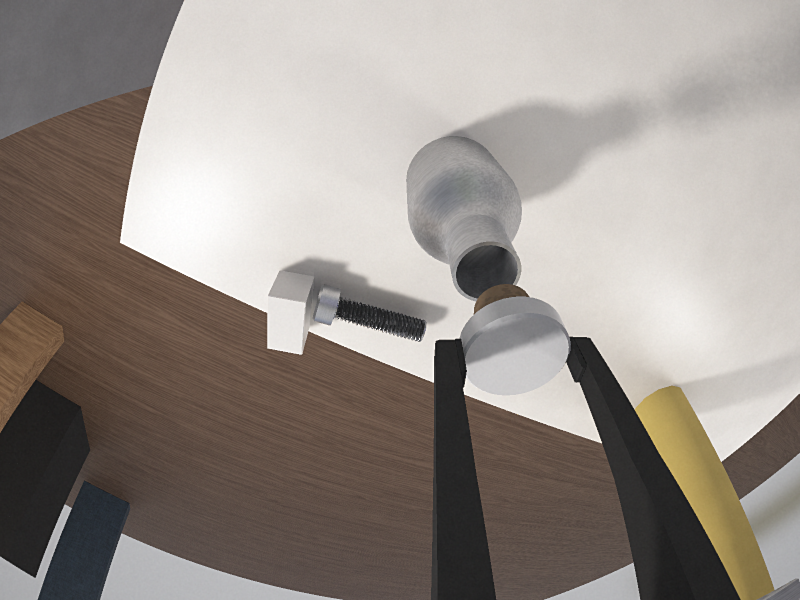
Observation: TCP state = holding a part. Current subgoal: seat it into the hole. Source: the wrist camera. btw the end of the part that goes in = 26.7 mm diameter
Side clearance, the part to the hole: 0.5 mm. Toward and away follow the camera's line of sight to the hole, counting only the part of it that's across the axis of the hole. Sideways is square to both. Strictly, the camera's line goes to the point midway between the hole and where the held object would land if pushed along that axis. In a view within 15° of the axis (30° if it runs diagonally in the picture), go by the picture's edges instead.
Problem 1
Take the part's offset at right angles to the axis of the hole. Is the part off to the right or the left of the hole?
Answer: It's off to the right.
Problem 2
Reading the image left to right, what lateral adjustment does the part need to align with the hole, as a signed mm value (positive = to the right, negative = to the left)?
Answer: -1.2 mm
